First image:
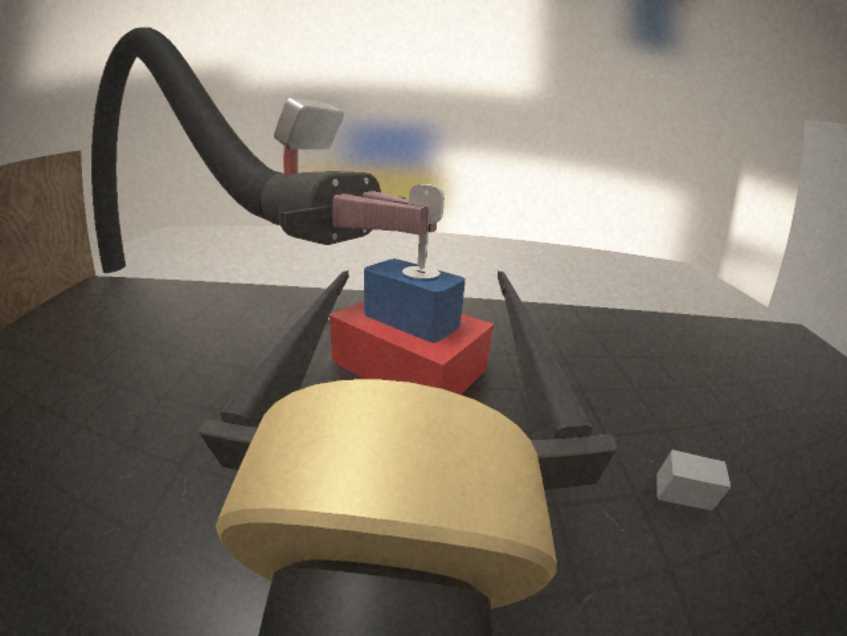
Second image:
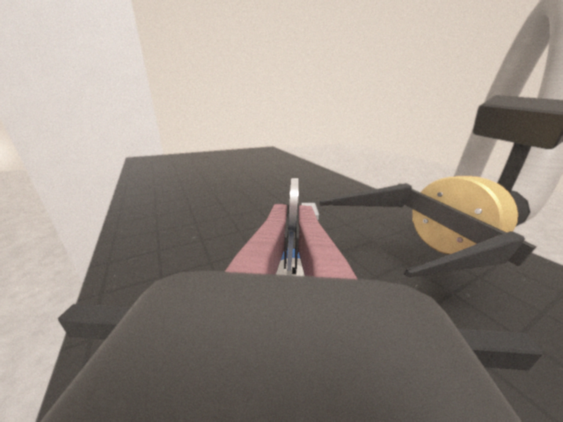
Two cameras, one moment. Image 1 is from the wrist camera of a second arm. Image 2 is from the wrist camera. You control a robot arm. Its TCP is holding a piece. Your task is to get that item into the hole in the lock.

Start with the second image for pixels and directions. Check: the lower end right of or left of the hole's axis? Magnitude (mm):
Left, 3 mm
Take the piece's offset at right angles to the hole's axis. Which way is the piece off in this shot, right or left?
It's off to the left.
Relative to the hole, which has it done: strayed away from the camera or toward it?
toward
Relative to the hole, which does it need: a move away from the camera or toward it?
away
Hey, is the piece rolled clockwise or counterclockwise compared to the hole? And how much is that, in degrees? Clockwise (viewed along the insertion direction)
Hard to tell from this view: somewhere between 3.0° clockwise and 31.0° counterclockwise. A closer look or another angle would help.
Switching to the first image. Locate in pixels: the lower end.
(422, 268)
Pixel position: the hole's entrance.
(421, 271)
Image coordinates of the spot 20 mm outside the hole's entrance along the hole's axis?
(423, 243)
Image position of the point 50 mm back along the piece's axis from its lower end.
(426, 197)
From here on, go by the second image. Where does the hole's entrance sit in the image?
(294, 270)
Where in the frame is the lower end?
(289, 270)
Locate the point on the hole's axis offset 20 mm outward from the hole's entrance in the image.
(295, 244)
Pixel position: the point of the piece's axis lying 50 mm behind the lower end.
(293, 197)
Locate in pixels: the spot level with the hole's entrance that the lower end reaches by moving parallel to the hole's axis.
(288, 272)
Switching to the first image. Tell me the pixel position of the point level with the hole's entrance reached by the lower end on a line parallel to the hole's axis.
(422, 270)
